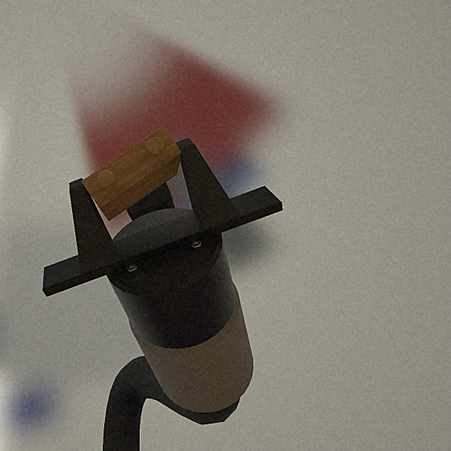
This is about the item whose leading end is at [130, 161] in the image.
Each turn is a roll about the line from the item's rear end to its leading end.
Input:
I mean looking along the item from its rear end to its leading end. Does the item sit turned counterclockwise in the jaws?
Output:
no
